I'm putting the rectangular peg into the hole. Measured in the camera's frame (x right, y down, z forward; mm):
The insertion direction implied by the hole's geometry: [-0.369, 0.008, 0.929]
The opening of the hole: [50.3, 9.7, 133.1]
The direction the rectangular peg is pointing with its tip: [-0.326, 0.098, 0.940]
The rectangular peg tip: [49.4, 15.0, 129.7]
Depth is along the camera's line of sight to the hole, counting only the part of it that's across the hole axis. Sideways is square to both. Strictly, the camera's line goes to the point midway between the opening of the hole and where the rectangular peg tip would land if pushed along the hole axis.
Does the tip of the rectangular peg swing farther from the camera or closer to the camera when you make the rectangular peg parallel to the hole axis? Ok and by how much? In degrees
Closer, 3.1°
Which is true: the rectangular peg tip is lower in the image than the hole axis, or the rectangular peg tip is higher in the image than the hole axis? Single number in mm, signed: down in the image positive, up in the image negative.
5.6
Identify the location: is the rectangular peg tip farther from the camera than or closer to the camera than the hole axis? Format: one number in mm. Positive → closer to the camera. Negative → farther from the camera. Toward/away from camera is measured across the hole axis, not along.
1.4
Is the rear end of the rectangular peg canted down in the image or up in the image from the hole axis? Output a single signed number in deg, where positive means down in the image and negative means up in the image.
-4.8
